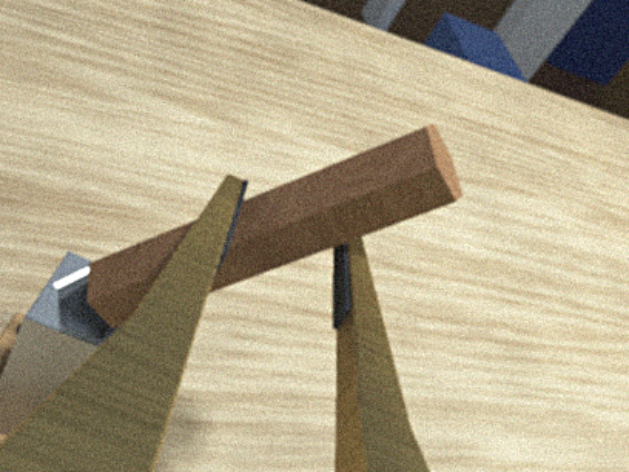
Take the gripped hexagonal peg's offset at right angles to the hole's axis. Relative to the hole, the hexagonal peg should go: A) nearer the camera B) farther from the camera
B
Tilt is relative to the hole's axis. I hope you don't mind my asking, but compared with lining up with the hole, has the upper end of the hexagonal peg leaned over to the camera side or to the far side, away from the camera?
Far side
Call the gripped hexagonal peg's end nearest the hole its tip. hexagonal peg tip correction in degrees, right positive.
34
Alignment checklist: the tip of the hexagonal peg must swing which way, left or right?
right
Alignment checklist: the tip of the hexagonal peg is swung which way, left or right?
left
